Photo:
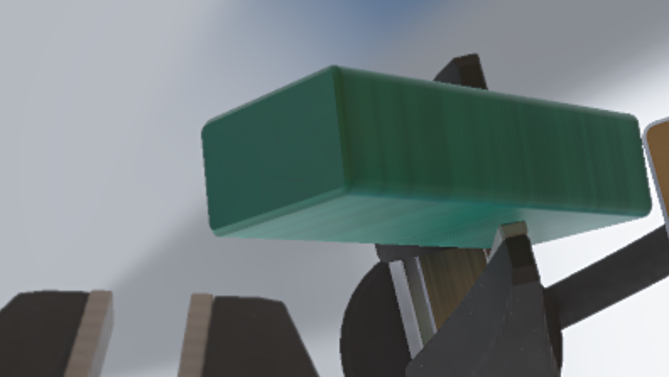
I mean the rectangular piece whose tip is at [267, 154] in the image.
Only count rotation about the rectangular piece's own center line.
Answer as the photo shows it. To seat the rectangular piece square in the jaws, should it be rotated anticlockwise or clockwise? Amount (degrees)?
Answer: 8° anticlockwise
